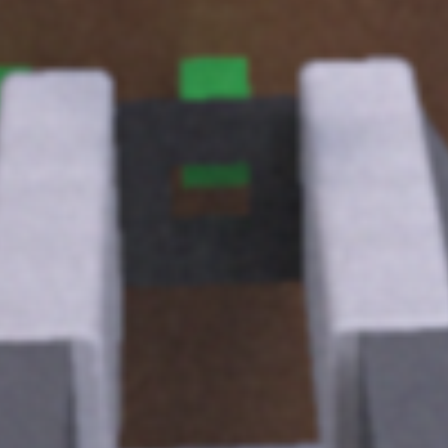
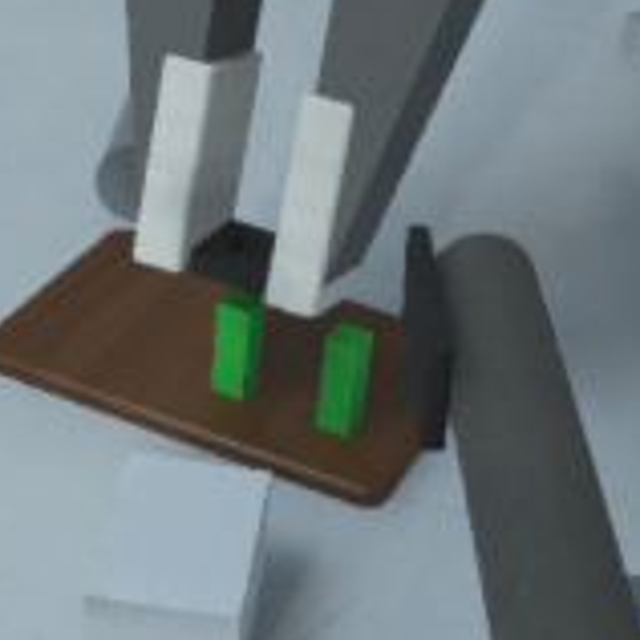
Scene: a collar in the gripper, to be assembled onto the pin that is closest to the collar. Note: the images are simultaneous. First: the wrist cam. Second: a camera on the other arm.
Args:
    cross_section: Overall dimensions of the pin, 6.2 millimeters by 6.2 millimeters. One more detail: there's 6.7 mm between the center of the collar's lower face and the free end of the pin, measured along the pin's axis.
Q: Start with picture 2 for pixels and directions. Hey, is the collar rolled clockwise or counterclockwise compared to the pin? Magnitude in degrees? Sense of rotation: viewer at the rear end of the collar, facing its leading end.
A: clockwise, 1 degree

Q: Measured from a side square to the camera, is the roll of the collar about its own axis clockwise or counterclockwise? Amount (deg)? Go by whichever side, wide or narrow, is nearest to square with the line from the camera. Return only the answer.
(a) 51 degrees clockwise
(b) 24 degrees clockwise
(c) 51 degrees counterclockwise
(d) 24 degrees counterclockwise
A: b
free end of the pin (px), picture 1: [217, 153]
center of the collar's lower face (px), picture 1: [209, 180]
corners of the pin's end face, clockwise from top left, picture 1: [181, 122], [250, 119], [253, 184], [184, 187]
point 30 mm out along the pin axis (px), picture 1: [222, 284]
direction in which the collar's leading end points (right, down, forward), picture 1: [0.03, -0.33, 0.94]
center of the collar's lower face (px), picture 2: [248, 268]
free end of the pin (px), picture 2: [241, 299]
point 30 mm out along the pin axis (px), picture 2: [253, 149]
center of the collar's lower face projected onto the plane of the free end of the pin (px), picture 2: [245, 300]
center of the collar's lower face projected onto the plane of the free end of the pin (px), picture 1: [208, 154]
